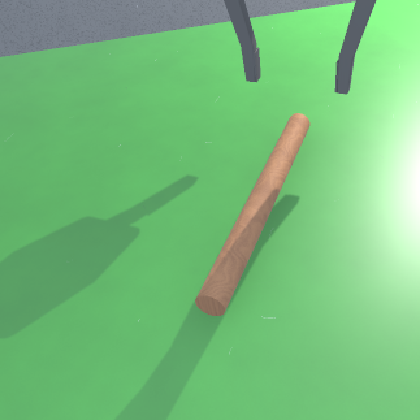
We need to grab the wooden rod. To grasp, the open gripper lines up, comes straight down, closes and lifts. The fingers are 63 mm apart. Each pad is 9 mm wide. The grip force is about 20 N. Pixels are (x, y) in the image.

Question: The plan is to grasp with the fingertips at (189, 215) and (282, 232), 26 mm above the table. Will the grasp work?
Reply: No.
